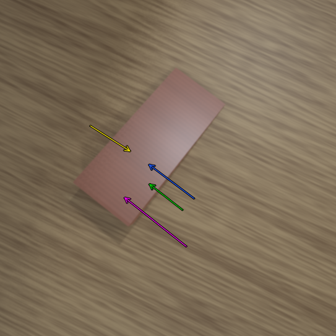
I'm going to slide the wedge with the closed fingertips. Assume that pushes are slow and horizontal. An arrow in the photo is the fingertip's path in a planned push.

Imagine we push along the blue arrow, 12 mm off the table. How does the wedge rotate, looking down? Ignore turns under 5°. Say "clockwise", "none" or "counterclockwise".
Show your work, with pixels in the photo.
The push goes from (194, 198) to (149, 164).
In the photo, it goes mostly left.
The center of mass is at (142, 157).
The push's line passes through the center of mass.
Pushing left, through the center of mass, slides it with almost no turn.
Answer: none
